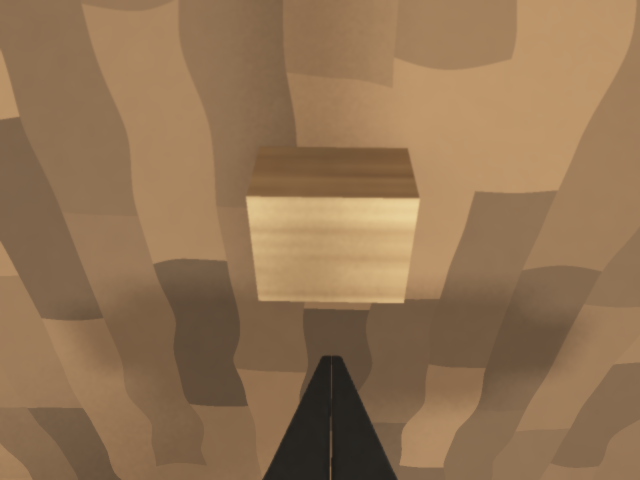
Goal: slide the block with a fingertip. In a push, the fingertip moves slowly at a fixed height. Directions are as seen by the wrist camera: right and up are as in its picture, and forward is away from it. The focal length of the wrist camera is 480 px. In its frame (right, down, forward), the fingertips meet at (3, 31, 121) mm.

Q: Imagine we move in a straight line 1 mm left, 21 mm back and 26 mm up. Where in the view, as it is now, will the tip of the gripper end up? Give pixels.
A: (328, 266)

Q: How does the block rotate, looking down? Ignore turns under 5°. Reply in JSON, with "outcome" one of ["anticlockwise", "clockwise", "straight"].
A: {"outcome": "straight"}

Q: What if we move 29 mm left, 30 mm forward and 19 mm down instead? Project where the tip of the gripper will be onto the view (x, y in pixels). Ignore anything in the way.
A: (236, 400)
